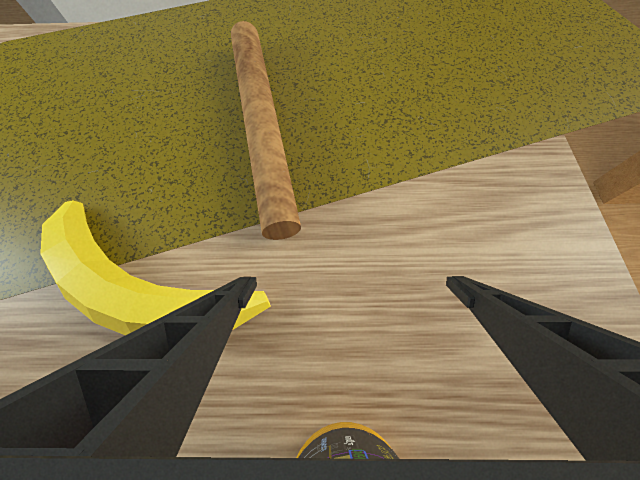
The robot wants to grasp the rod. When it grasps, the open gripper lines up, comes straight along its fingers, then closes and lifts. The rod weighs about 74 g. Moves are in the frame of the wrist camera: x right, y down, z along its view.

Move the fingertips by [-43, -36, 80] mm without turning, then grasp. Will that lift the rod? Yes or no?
Yes

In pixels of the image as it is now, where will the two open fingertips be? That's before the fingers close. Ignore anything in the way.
[221, 212] and [330, 211]

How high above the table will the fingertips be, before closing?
16 mm

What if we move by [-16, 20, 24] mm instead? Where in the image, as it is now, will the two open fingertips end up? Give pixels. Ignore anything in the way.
[236, 315] and [390, 314]

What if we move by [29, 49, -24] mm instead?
[333, 449] and [575, 450]

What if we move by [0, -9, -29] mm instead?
[233, 264] and [491, 263]

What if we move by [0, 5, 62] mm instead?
[279, 274] and [400, 274]
